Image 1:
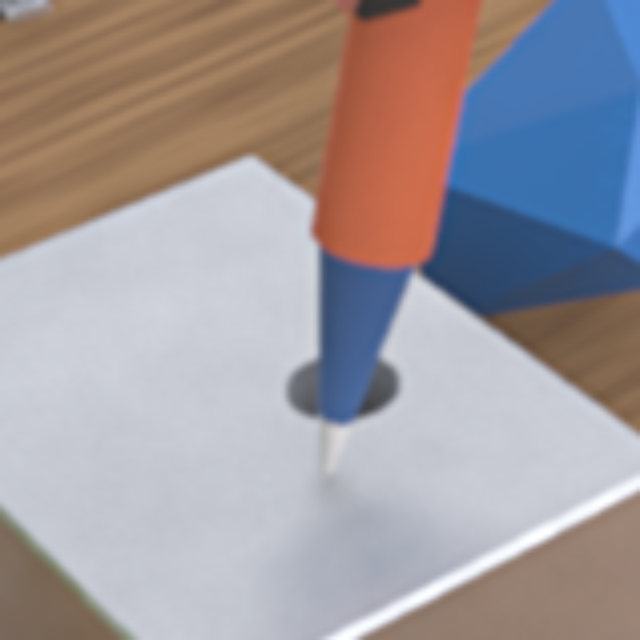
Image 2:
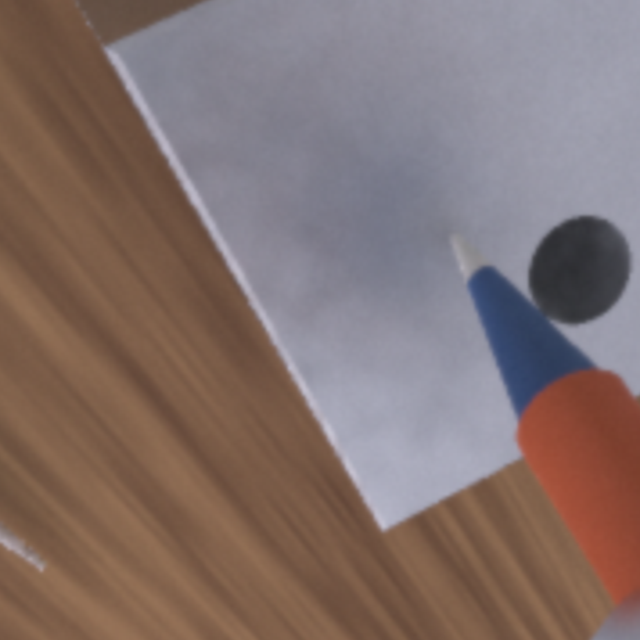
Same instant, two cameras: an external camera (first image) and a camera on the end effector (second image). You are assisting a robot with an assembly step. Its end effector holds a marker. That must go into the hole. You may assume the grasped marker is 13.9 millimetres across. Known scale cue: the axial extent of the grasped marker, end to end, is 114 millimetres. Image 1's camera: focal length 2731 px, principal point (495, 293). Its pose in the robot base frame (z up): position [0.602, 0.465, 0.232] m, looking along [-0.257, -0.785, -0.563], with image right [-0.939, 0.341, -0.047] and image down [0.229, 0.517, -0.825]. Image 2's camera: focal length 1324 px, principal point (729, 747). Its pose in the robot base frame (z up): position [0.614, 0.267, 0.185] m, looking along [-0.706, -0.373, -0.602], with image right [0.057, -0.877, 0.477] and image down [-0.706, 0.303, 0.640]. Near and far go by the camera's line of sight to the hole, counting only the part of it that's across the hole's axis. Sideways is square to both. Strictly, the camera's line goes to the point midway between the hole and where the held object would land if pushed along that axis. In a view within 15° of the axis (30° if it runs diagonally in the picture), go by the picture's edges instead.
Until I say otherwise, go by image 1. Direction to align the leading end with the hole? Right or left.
Right
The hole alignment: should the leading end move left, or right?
Right
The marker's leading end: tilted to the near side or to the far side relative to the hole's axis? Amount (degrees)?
Near side, 8°
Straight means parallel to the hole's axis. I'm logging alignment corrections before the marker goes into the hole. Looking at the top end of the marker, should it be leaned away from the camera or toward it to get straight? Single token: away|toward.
toward
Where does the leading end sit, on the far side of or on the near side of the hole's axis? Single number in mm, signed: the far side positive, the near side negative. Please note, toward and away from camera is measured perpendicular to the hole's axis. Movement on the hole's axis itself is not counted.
-17.4
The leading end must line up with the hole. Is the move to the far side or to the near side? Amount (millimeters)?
Far side, 17.4 mm
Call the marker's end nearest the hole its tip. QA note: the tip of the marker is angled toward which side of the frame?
Left
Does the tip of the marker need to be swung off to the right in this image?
Yes.
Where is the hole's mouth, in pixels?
(343, 386)
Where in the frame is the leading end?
(325, 473)
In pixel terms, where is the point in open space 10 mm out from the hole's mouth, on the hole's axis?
(336, 319)
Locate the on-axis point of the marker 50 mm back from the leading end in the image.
(401, 80)
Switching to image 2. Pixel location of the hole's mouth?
(580, 271)
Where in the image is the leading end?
(456, 238)
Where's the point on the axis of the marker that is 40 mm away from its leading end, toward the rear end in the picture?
(612, 478)
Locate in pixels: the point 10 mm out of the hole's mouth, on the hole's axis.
(613, 306)
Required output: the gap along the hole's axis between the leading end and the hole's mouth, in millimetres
0.3 mm
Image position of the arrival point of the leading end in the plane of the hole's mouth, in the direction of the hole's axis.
(455, 237)
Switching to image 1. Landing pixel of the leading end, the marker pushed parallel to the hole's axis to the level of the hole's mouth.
(325, 476)
